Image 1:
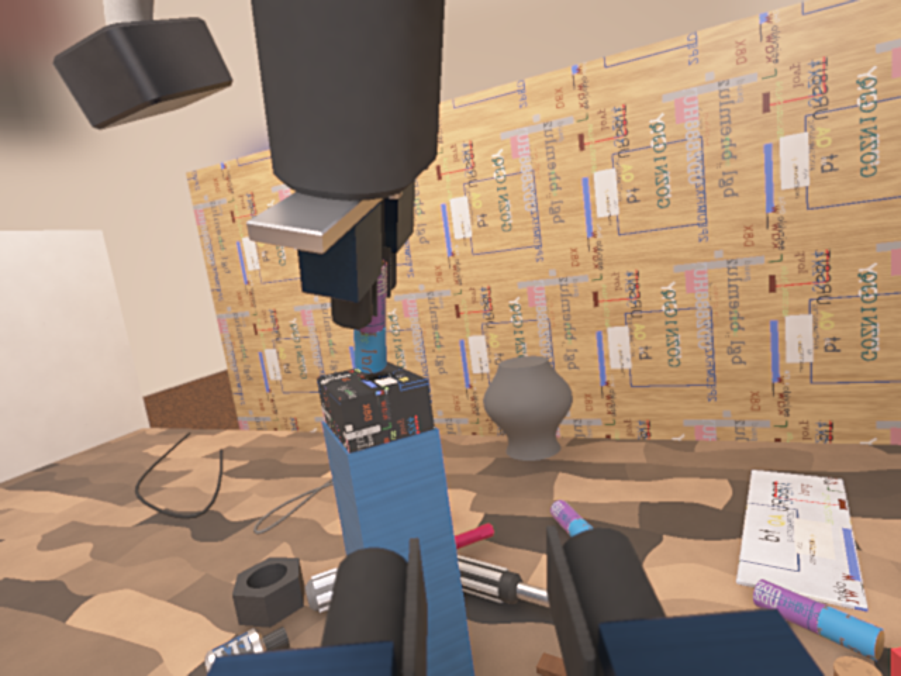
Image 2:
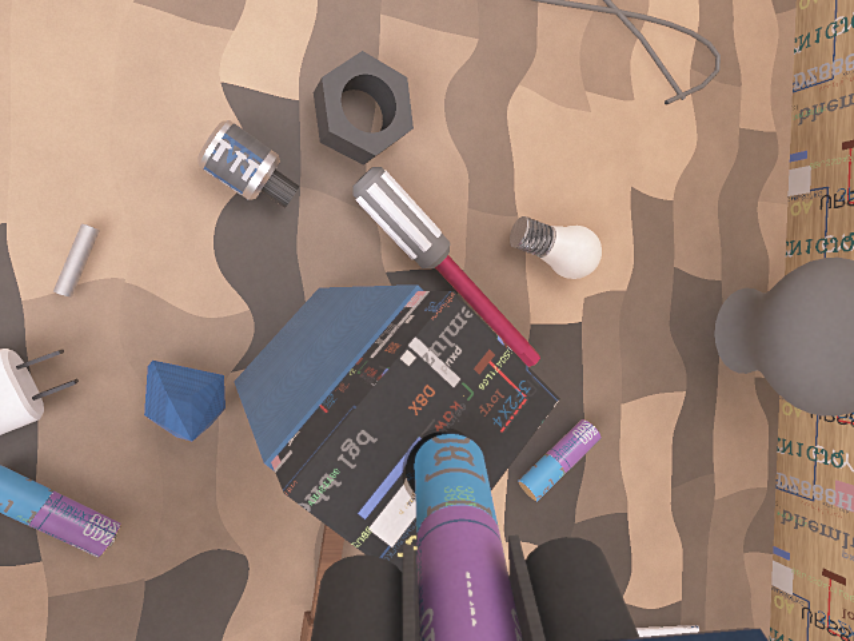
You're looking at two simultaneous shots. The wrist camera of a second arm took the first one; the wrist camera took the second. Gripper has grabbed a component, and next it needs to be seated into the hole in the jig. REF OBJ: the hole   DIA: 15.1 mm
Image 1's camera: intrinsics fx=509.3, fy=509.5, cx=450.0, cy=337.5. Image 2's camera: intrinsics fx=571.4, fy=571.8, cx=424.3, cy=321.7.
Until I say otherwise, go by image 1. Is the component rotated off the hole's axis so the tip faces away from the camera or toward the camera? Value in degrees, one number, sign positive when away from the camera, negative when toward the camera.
26

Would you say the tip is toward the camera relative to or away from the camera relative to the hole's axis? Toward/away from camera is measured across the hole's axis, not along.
Away

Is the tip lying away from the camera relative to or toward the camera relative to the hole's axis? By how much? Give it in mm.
Away, 1 mm

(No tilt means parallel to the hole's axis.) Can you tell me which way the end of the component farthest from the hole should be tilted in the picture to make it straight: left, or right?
Left

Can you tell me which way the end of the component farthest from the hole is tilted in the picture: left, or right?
Right
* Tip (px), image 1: (370, 363)
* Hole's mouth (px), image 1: (379, 375)
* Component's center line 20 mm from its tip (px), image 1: (369, 326)
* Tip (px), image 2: (449, 462)
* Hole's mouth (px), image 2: (440, 467)
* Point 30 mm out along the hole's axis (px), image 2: (510, 519)
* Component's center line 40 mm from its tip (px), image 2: (469, 635)
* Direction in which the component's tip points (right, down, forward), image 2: [-0.03, -0.38, 0.92]
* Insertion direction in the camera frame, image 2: [-0.36, -0.05, 0.93]
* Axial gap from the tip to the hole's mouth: 6 mm
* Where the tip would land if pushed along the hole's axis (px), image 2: (438, 454)
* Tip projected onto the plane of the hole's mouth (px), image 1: (373, 376)

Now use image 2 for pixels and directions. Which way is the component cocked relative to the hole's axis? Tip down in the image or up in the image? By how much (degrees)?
Up, 20°
